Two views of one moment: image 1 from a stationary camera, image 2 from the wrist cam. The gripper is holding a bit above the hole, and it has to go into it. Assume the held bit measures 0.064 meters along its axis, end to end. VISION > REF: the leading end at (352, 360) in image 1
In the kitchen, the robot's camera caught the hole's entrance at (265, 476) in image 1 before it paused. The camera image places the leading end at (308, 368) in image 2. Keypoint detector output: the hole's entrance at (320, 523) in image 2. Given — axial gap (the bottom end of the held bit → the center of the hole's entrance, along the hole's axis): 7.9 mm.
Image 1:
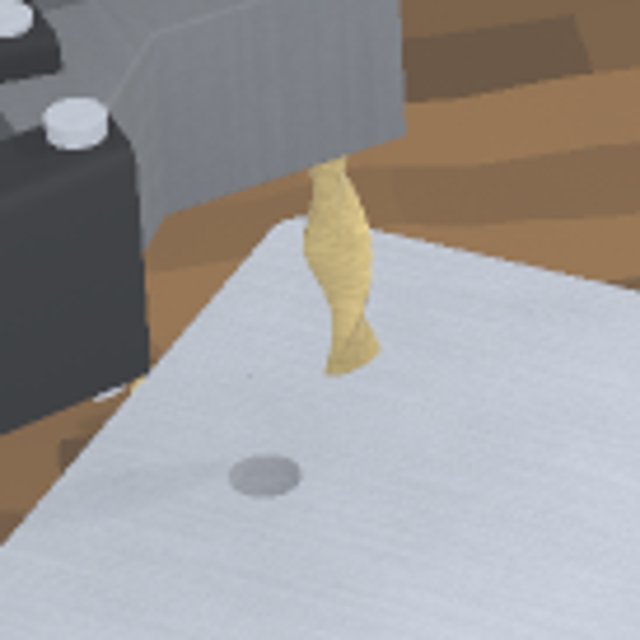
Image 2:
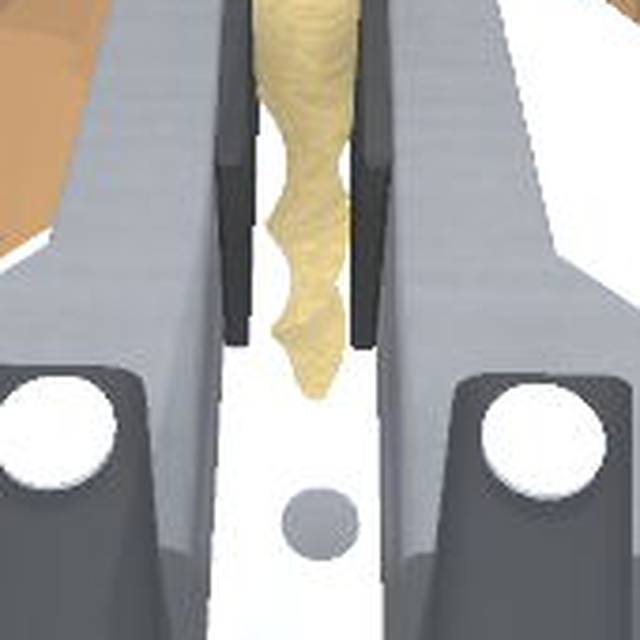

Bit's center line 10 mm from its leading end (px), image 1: (338, 258)
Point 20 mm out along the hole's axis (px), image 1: (252, 269)
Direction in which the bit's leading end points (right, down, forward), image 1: [0.12, 0.85, 0.52]
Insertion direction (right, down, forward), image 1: [0.05, 0.86, 0.51]
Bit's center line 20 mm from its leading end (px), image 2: (307, 222)
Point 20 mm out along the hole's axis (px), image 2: (326, 387)
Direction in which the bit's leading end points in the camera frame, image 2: [0.01, 0.57, 0.82]
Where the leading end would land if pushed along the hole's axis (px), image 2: (307, 420)
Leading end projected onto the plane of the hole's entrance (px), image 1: (356, 441)
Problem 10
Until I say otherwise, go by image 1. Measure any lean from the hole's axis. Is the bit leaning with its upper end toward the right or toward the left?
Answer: Its upper end is leaning toward the left.
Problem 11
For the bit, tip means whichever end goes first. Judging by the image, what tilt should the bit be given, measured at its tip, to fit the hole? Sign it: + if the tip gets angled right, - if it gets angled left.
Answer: -4°
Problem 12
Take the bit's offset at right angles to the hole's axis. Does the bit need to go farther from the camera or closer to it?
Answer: Closer to the camera, by 4.1 mm.
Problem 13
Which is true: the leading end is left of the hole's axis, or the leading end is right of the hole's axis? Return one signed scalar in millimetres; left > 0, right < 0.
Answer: -7.5
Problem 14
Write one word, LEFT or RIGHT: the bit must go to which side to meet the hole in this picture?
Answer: LEFT
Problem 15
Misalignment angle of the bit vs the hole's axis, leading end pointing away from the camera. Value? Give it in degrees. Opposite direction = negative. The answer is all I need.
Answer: 0
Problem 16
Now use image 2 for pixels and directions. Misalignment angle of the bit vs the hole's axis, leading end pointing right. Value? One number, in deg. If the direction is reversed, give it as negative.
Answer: 1
